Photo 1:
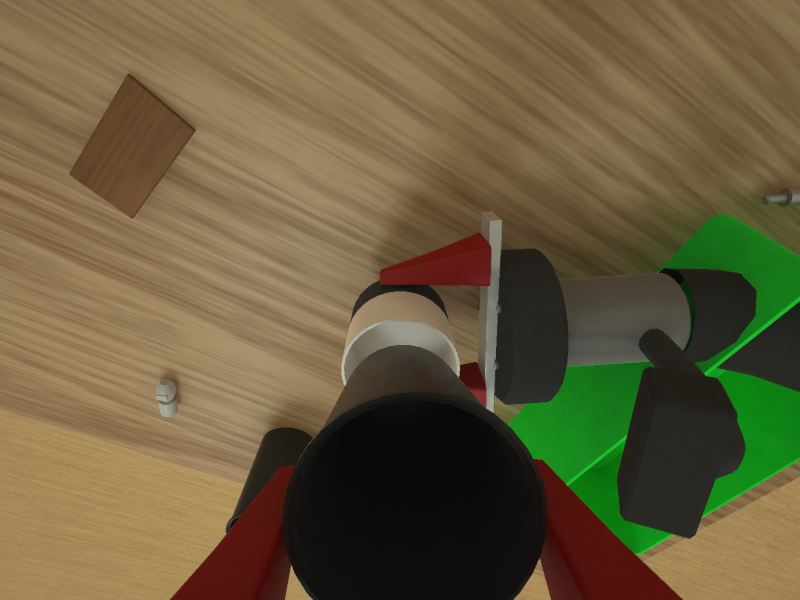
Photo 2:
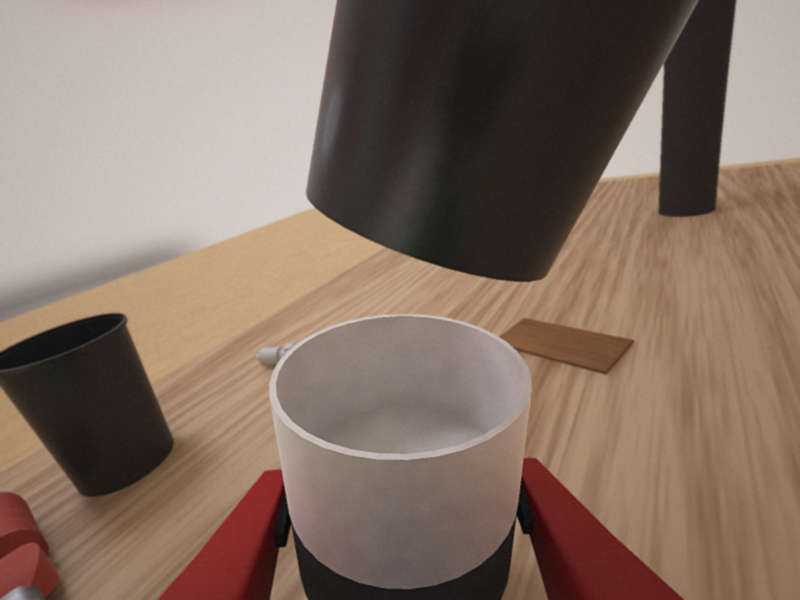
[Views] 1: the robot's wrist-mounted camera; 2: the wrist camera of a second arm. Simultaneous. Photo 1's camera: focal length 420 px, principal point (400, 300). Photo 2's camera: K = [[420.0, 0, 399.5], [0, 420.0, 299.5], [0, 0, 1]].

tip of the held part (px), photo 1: (402, 403)
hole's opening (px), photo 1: (400, 371)
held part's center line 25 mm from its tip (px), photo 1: (405, 428)
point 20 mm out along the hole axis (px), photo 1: (401, 397)
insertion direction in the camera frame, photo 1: [-0.01, -0.40, 0.91]
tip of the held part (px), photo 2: (428, 225)
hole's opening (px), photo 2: (400, 366)
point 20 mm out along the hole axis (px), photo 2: (397, 281)
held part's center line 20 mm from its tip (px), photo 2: (466, 116)
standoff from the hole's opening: 31.6 mm
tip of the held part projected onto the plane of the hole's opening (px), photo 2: (428, 367)
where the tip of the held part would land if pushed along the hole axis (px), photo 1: (401, 360)
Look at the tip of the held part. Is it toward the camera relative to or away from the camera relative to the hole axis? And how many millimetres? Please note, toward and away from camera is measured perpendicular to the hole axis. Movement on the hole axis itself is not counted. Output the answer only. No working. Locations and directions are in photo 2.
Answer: 0.3 mm toward
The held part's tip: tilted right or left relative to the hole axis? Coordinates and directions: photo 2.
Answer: left
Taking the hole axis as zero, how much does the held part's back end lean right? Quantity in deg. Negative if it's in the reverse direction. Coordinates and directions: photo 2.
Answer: 19
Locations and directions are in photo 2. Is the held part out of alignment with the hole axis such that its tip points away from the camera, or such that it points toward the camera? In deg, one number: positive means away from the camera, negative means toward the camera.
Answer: 1
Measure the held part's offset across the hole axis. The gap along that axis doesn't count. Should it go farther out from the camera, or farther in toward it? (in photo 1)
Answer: Farther out from the camera, 6.2 mm.
